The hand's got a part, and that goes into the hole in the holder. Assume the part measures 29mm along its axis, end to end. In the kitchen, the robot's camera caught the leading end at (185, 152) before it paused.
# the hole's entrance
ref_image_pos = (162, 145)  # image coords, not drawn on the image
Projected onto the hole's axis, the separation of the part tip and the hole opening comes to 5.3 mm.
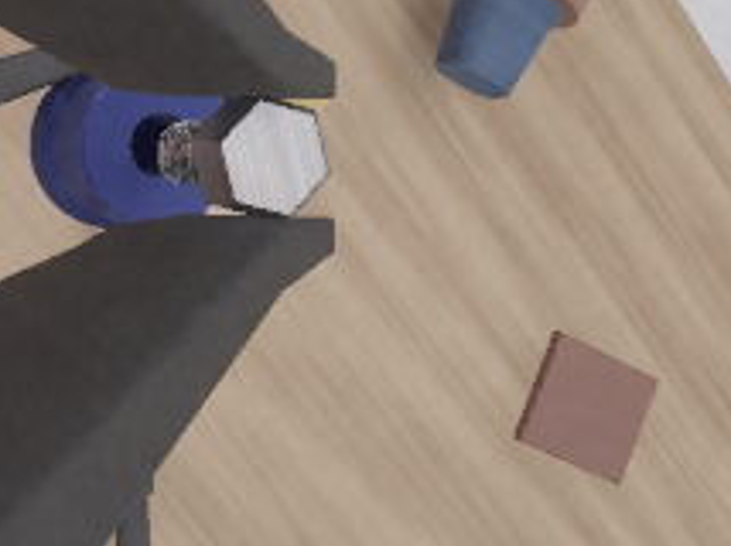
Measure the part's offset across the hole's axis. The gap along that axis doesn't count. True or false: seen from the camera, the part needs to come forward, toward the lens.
True

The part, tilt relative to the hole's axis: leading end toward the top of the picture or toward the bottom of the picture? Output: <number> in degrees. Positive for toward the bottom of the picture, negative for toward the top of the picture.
0
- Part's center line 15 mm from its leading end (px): (227, 155)
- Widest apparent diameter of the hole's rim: 66 px
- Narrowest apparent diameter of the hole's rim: 62 px
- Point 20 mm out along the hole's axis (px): (215, 147)
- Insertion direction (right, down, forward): [-0.38, 0.00, 0.92]
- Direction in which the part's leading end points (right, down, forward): [-0.39, -0.01, 0.92]
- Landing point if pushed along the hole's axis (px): (172, 152)
